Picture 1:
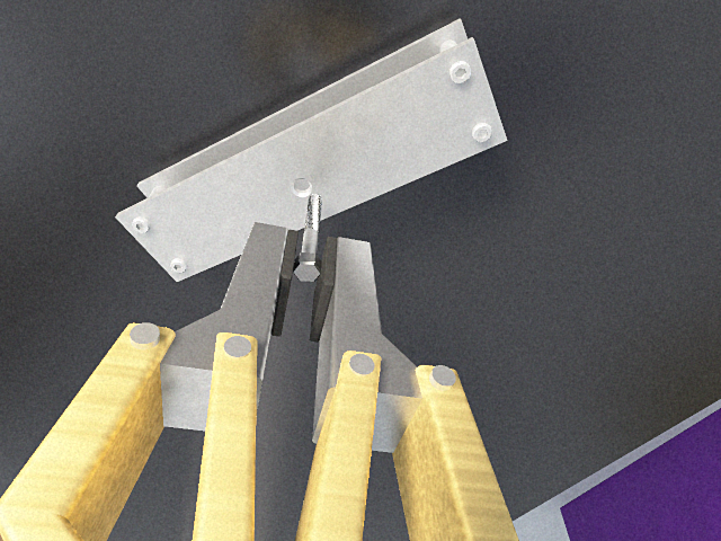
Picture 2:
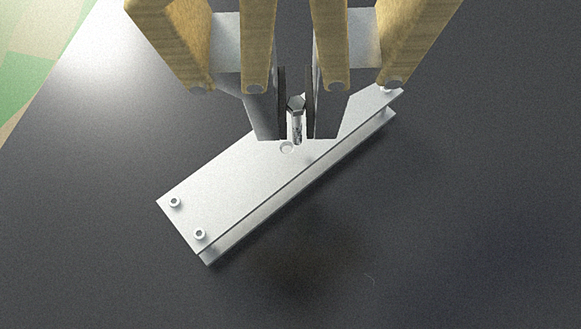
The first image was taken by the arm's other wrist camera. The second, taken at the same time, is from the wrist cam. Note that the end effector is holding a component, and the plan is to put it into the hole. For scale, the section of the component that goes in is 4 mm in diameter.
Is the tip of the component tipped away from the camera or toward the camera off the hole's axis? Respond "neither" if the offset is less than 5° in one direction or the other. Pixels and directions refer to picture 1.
neither
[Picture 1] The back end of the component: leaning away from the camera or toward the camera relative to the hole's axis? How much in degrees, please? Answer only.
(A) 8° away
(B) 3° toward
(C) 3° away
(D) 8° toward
C
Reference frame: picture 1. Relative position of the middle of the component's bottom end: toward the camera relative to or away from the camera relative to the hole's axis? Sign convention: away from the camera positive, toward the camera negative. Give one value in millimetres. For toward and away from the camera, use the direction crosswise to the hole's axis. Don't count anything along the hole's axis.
0.1
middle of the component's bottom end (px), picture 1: [315, 199]
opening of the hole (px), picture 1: [301, 187]
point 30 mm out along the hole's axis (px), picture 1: [290, 249]
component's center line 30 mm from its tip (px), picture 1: [307, 271]
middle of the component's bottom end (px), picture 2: [297, 141]
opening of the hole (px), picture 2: [286, 147]
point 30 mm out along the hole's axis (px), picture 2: [283, 108]
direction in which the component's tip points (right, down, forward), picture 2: [0.03, 0.39, 0.92]
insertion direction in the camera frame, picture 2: [0.04, 0.44, 0.90]
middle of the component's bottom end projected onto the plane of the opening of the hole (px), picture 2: [297, 147]
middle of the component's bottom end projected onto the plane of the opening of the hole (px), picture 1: [316, 190]
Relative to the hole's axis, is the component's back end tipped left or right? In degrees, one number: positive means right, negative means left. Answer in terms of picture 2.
0
